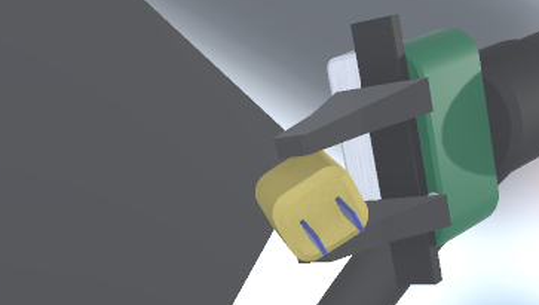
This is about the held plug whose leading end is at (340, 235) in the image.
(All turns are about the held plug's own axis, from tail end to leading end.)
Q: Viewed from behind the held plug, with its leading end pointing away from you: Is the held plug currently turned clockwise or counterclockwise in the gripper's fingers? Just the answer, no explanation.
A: clockwise
